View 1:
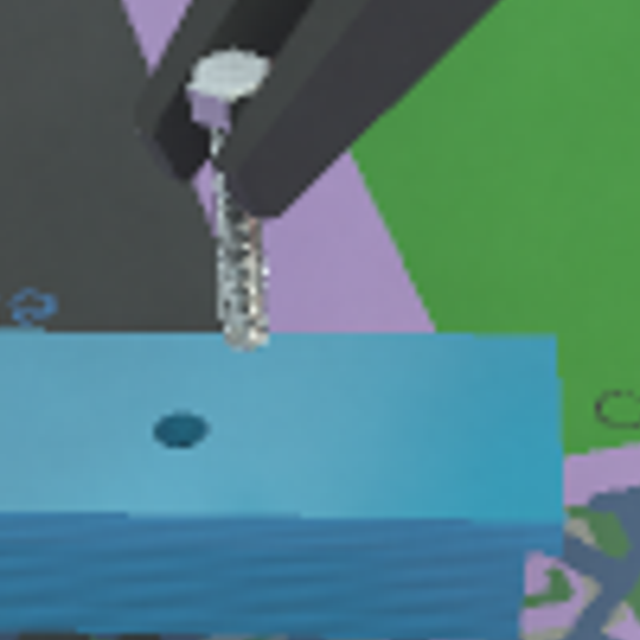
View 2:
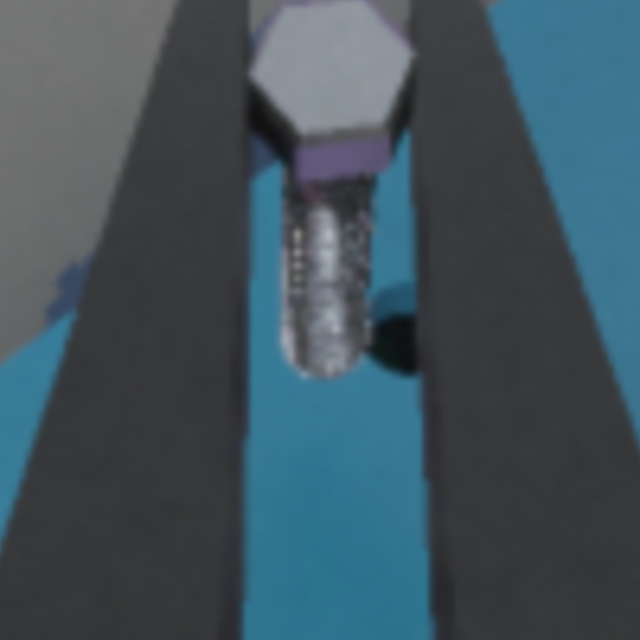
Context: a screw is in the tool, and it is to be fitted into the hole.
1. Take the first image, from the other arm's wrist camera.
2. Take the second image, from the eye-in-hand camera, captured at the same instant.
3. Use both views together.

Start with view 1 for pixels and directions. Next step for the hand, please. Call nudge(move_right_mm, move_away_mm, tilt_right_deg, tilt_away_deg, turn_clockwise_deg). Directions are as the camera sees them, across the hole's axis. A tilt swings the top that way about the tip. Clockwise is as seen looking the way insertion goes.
nudge(-7.6, -0.5, 2, 0, 0)
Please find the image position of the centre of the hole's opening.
[180, 430]
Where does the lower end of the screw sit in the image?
[245, 337]
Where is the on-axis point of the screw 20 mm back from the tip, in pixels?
[236, 183]
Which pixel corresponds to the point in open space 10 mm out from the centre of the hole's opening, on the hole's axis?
[177, 360]
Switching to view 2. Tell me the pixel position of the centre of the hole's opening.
[408, 329]
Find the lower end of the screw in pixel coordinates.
[324, 341]
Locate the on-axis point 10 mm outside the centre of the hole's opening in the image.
[411, 265]
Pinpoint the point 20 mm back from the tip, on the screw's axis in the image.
[328, 188]
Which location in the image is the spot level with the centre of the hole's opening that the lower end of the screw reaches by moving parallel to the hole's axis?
[326, 416]
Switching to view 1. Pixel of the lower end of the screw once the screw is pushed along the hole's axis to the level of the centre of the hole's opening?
[247, 424]
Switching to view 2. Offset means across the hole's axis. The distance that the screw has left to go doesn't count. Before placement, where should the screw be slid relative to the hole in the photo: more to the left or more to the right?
It should be slid more to the right.
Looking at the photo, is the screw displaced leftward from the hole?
Yes
